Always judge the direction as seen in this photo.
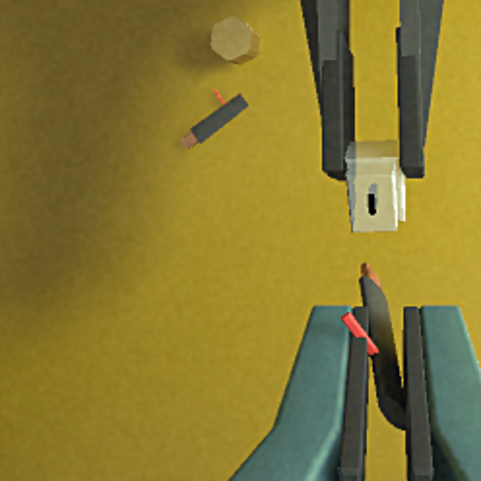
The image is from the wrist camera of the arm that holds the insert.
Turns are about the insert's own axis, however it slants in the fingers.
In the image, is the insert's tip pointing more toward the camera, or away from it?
Away

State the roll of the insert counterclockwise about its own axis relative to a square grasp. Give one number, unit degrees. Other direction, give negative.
31
